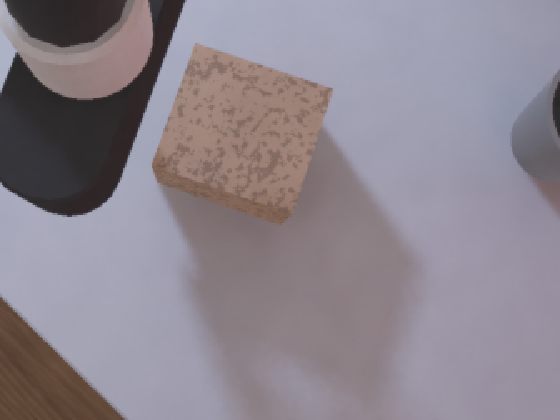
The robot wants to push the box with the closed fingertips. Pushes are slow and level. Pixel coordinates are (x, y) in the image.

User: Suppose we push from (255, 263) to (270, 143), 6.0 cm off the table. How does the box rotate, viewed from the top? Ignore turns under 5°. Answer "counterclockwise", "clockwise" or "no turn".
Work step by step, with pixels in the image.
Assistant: In the image, it goes mostly up.
The center of mass is at (240, 138). Projected to the push's height, it's at (241, 133).
The push's line passes right of the center of mass.
Pushing up, right of the center of mass, turns it counterclockwise.
Answer: counterclockwise
